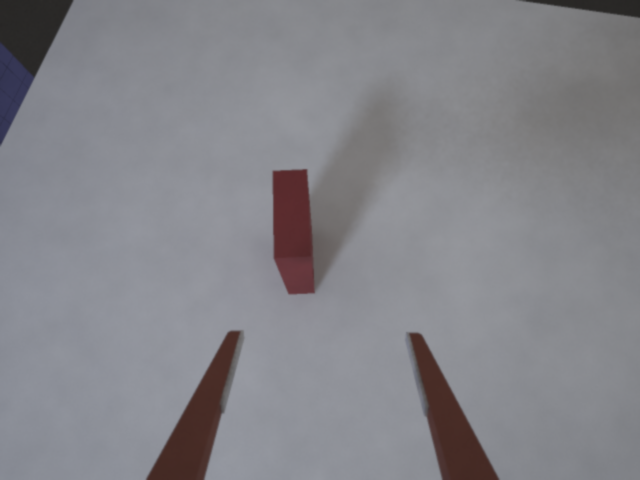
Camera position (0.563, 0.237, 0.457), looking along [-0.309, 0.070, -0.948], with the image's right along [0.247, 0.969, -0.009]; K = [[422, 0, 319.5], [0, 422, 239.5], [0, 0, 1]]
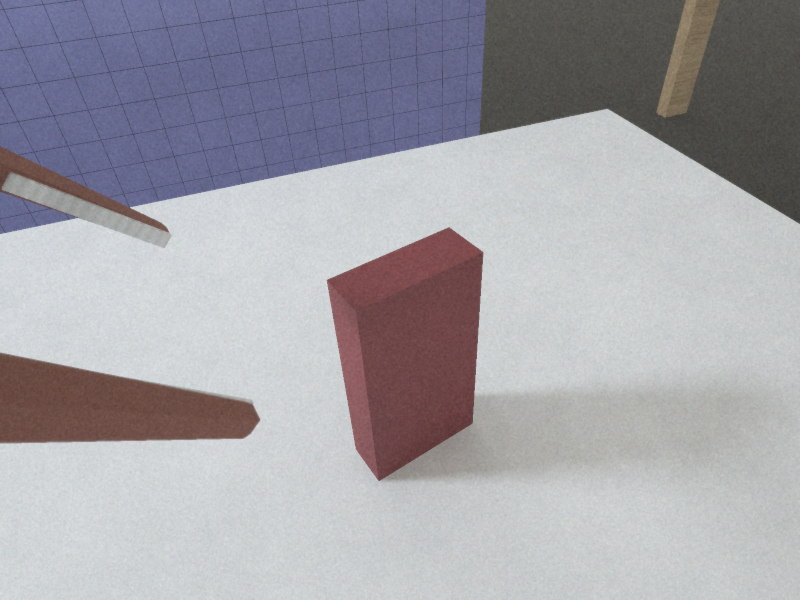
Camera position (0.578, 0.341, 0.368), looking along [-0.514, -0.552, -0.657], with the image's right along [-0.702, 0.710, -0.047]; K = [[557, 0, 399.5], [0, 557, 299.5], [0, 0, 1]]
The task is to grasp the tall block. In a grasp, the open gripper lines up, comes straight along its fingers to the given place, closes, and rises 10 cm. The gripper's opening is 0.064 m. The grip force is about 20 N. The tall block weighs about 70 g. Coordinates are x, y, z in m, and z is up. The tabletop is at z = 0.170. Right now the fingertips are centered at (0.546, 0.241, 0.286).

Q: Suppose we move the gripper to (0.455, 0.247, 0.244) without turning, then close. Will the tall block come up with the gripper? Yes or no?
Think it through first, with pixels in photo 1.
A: Open fingertips: (235, 178) and (350, 178)
Their height above the table: 0.074 m
Way in: clear.
The fingers overlap it by 0.025 m from their tips.
Width at the pads: 0.018 m
Once gripped, the pads press on it head-on.
Weight: about 70 g
Center of mass: (296, 240)
The pads can hold that.
Answer: Yes

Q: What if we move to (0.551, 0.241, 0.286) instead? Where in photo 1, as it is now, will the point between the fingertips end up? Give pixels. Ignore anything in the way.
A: (327, 347)

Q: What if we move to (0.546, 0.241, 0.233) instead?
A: (324, 345)

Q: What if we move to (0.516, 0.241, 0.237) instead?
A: (310, 287)

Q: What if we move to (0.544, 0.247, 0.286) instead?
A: (336, 325)

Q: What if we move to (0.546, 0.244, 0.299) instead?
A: (330, 329)

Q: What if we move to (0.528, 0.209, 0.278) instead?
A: (238, 313)

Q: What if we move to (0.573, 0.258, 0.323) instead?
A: (402, 397)

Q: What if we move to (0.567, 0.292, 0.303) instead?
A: (478, 350)
